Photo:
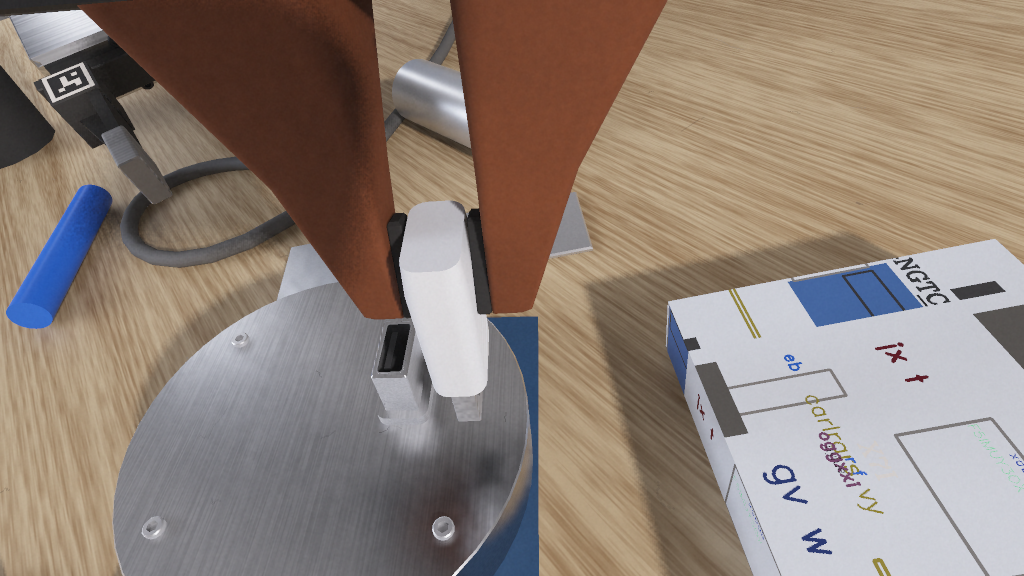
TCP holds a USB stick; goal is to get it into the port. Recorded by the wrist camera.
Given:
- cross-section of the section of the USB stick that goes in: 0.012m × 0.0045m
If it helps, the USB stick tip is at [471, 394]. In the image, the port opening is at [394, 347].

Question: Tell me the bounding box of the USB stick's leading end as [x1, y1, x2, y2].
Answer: [457, 368, 483, 422]

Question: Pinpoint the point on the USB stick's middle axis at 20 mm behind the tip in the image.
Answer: [456, 330]

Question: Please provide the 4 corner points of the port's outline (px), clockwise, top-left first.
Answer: [387, 324], [411, 324], [401, 371], [376, 372]

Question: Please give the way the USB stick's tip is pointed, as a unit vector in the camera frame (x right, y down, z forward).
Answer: [0.08, 0.68, 0.73]

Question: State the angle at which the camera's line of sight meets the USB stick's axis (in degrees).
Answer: 33

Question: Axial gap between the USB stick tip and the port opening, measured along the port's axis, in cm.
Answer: 0.02 cm

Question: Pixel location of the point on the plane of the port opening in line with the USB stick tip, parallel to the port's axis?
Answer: [471, 395]

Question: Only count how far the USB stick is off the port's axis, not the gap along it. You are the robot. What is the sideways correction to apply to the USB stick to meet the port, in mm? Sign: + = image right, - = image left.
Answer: -11.9 mm

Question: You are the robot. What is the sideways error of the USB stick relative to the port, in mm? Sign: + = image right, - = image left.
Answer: +11.9 mm

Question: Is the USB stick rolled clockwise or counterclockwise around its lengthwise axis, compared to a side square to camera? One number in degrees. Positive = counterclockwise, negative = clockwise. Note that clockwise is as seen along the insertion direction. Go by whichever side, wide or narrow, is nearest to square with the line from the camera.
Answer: -14

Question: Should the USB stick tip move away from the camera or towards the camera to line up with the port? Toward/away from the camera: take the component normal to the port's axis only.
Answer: away

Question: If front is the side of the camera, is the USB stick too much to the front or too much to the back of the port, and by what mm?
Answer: Too much to the front, 17.8 mm.

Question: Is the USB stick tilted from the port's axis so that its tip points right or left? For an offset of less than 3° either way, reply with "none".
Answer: none

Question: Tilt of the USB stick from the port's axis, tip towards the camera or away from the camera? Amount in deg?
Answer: 1° away
